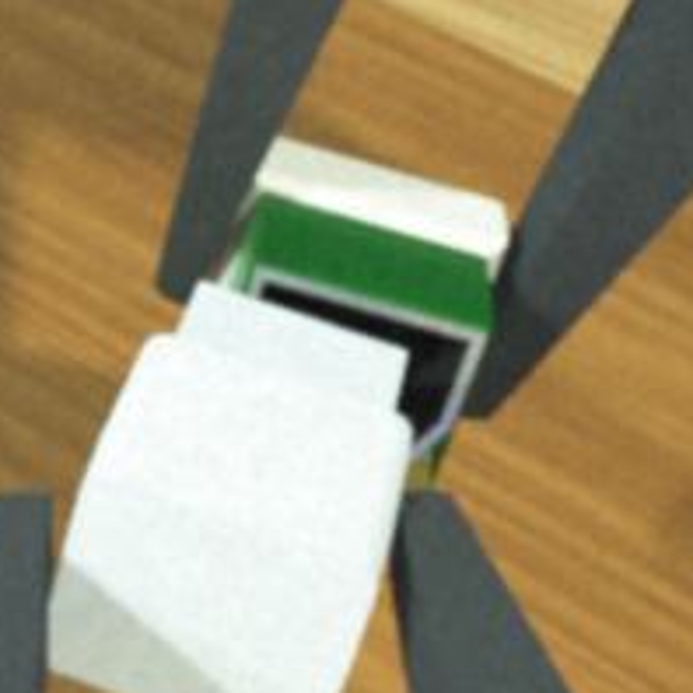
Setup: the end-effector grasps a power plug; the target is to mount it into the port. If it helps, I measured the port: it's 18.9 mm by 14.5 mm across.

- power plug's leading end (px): (281,382)
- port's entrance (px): (343,378)
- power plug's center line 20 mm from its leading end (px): (237,514)
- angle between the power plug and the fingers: 14°
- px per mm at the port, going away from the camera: 9.8
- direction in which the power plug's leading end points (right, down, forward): [0.25, -0.35, 0.90]
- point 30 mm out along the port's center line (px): (334,587)
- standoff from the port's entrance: 0.32 cm
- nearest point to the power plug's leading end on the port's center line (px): (342,397)
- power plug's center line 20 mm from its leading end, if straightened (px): (269,516)
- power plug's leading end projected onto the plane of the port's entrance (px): (283,363)
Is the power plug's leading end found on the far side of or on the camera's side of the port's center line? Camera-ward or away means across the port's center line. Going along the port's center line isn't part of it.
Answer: camera's side
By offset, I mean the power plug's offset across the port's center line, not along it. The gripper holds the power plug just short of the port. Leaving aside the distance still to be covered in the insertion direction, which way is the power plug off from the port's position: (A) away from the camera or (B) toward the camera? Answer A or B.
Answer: B
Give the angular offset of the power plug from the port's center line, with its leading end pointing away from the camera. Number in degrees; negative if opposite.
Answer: -1
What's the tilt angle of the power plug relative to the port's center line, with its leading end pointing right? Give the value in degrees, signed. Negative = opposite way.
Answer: 7
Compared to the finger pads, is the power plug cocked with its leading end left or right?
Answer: right
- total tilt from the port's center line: 7°
